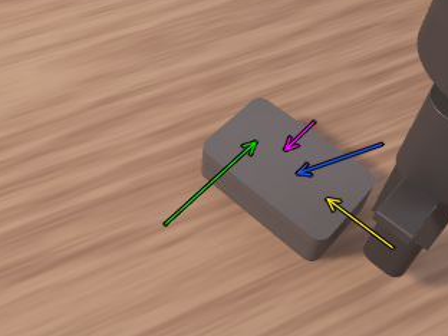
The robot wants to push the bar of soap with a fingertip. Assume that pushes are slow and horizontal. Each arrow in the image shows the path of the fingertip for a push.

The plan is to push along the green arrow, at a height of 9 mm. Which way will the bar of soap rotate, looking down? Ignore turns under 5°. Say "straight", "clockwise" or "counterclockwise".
clockwise
